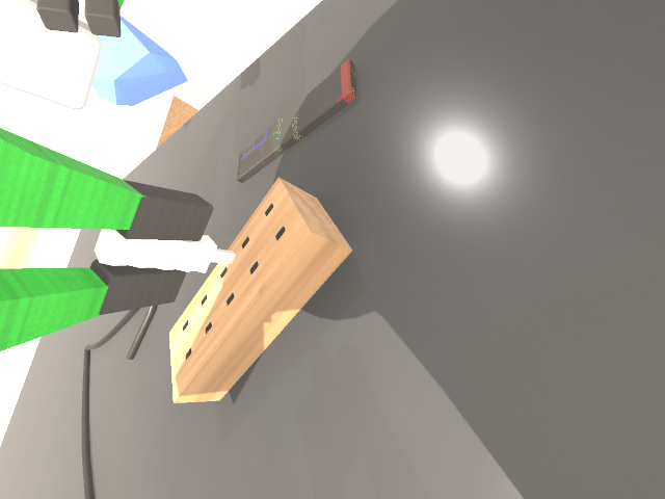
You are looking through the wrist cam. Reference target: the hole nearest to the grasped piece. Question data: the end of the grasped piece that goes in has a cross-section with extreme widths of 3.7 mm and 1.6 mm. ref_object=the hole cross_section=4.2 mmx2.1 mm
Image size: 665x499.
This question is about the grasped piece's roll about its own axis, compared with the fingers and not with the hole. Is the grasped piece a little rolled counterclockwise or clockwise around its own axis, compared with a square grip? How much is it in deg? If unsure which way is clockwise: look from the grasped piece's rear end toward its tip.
Hard to tell from this view: somewhere between 28° clockwise and 11° counterclockwise. A closer look or another angle would help.

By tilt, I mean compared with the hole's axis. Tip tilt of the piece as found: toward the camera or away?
As found, the tip is tilted 9° away from the camera.

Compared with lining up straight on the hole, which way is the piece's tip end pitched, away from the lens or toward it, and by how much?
Away from the lens, 9°

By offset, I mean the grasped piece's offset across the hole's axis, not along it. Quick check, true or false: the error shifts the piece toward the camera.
True

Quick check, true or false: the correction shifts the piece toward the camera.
False

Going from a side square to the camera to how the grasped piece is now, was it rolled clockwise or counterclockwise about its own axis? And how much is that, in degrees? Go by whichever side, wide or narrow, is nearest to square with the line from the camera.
Can't tell exactly from this view: probably between 49° clockwise and 10° clockwise. I'd look again from closer, or from another side.

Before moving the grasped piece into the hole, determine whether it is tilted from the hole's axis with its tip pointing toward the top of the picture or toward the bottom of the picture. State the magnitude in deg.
7° up

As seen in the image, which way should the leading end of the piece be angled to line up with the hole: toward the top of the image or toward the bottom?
bottom

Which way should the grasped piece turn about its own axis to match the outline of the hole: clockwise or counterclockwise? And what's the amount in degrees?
Hard to tell from this view: probably between 22° clockwise and 17° counterclockwise. A closer look or another angle would help.

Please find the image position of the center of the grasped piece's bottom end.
(232, 257)

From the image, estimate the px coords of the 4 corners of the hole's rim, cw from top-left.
(256, 261), (258, 265), (251, 274), (249, 270)

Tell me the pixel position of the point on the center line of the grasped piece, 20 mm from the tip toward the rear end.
(162, 248)

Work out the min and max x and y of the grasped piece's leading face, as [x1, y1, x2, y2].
[229, 252, 236, 263]

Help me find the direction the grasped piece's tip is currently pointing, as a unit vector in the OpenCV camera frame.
[0.60, 0.14, 0.79]

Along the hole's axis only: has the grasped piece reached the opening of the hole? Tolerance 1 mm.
No

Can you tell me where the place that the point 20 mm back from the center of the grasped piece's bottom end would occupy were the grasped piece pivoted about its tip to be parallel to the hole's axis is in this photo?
(161, 236)

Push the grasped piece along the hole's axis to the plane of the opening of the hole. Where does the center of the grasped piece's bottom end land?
(259, 265)
